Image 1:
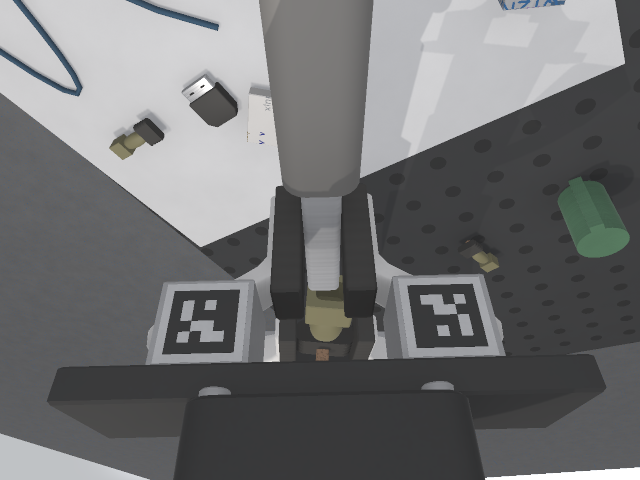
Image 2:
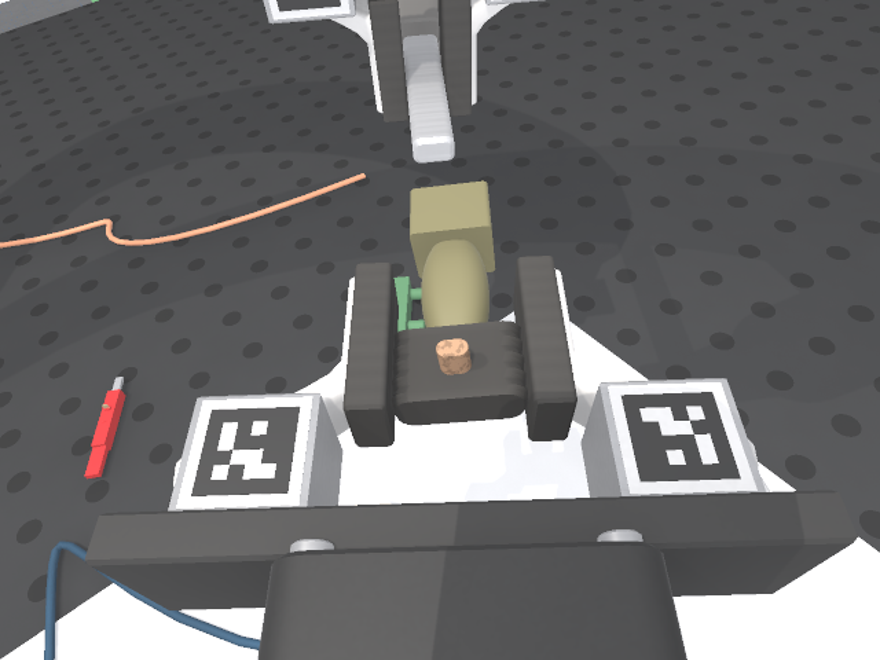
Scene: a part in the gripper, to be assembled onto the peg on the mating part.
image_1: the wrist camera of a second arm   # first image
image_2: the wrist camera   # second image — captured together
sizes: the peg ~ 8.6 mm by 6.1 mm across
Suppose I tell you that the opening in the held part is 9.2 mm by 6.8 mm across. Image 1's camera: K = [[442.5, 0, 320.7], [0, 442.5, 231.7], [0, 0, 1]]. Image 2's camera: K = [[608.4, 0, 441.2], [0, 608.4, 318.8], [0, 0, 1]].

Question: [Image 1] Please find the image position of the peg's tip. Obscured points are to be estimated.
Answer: (323, 282)
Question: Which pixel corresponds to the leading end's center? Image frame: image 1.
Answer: (331, 290)
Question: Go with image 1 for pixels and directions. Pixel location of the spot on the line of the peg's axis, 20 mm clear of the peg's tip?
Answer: (324, 314)
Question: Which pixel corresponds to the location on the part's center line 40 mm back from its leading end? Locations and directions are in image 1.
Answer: (323, 340)
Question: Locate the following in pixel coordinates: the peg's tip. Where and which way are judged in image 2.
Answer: (434, 152)
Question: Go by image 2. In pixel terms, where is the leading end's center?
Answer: (452, 207)
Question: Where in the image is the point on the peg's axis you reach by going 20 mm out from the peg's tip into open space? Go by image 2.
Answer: (442, 219)
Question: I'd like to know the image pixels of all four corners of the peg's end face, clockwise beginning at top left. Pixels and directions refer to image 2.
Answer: (416, 145), (450, 142), (450, 159), (418, 162)
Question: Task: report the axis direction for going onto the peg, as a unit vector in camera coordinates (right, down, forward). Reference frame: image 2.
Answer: [-0.09, -0.78, 0.62]
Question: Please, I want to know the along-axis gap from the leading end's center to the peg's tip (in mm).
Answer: 12.5 mm
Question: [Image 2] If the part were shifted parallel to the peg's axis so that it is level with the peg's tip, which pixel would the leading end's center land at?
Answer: (446, 167)
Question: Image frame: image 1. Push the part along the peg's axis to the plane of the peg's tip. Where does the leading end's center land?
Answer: (331, 269)
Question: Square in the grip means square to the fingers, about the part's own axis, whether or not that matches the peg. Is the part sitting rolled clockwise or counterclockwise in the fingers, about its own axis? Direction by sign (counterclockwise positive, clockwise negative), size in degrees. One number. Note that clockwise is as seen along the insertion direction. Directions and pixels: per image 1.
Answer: 5.0
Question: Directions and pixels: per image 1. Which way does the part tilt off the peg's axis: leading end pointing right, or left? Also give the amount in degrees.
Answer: Right, 4.2°
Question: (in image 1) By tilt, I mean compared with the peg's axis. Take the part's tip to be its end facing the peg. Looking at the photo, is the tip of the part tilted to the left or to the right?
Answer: To the right.
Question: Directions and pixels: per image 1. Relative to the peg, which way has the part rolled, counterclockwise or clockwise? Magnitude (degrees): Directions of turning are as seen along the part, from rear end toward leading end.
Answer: Counterclockwise, 5.0°
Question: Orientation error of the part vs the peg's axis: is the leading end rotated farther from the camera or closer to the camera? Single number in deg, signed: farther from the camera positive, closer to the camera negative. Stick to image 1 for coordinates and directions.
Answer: -0.6
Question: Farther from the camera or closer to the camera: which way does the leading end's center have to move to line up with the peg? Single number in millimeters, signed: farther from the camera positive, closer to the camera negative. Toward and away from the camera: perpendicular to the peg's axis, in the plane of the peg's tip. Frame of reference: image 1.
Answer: -4.2
